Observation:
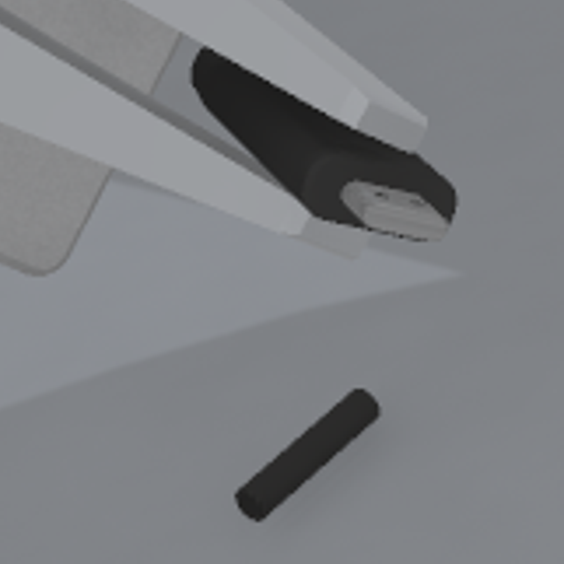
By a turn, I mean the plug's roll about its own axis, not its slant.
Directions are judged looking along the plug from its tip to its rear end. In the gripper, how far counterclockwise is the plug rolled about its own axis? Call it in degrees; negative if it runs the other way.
12
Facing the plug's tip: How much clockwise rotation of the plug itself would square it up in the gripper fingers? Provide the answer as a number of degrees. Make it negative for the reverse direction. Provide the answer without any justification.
12
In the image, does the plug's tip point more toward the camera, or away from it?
Toward
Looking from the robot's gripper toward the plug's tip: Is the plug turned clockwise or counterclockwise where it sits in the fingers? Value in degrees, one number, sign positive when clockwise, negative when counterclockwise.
12
